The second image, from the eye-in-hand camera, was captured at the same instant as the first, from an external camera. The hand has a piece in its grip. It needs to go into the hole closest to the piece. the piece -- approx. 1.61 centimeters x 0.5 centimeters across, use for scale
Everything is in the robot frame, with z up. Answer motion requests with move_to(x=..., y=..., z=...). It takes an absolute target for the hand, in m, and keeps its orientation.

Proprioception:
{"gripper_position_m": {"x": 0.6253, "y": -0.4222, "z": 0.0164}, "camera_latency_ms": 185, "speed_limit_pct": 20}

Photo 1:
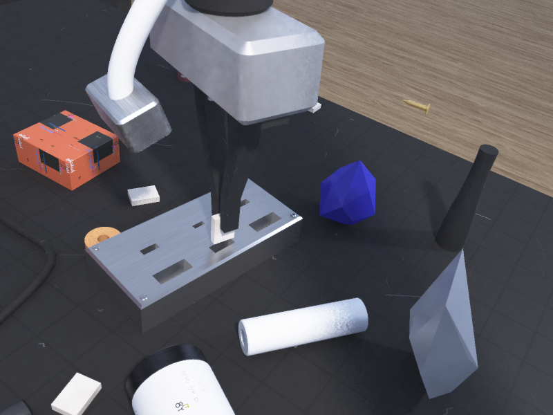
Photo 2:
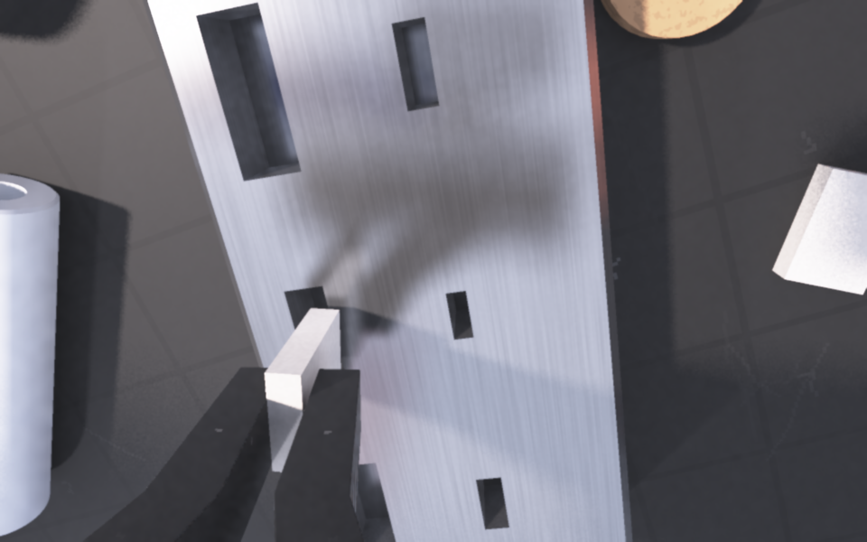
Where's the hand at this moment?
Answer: {"x": 0.6253, "y": -0.4222, "z": 0.0164}

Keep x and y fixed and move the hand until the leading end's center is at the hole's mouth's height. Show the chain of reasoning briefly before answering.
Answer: Now at {"x": 0.6253, "y": -0.4222, "z": 0.0164}
Move by {"x": 0.0000, "y": 0.0000, "z": -0.0029}
x: 0.6253 + 0.0000 = 0.6253
y: -0.4222 + 0.0000 = -0.4222
z: 0.0164 - 0.0029 = 0.0135
=> move_to(x=0.6253, y=-0.4222, z=0.0135)

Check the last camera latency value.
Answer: 185 ms

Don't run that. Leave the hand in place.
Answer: move_to(x=0.6253, y=-0.4222, z=0.0164)
